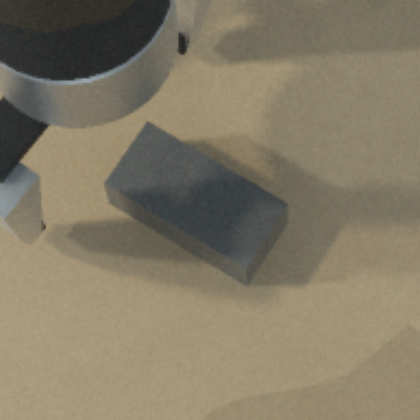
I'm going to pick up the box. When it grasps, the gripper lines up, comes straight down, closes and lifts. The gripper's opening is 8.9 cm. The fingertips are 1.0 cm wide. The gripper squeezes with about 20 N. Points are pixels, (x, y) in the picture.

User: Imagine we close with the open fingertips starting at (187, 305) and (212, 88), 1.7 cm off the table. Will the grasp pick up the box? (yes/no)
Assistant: yes
